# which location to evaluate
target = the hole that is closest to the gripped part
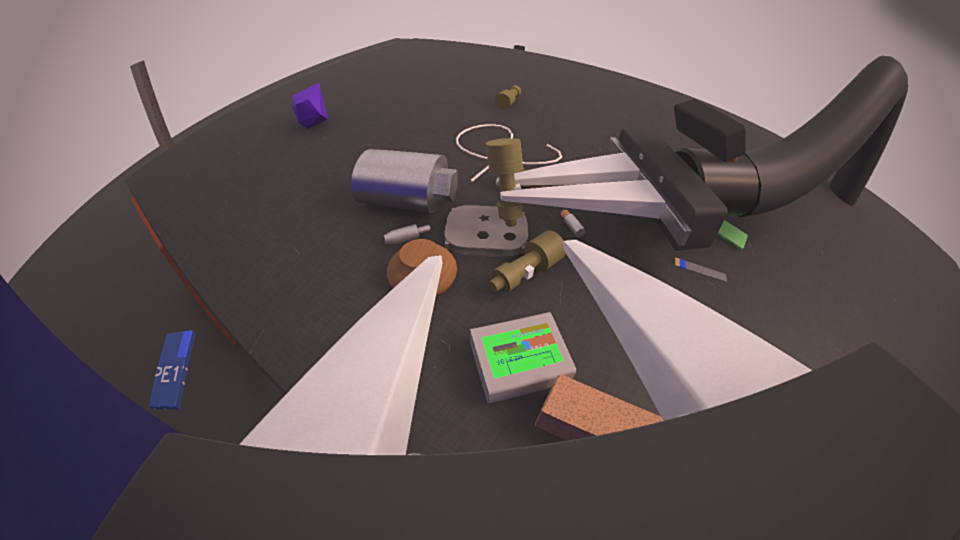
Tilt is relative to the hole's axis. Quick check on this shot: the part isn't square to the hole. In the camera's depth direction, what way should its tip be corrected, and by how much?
Away from the camera, 15°
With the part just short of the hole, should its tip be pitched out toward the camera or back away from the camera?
Back away from the camera
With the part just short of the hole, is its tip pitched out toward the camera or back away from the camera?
Out toward the camera
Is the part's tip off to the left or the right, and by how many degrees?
The right, 10°
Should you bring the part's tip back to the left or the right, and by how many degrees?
The left, 10°
